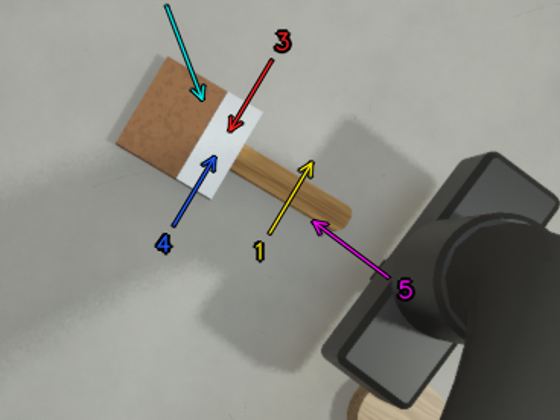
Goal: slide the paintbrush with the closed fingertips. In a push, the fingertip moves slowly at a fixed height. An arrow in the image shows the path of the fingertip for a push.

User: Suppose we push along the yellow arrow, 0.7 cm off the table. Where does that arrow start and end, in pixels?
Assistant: From (269, 233) to (311, 163)

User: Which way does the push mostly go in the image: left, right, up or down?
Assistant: up

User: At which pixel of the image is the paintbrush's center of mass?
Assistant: (220, 147)

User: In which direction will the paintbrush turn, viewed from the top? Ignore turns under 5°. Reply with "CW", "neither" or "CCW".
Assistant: CCW
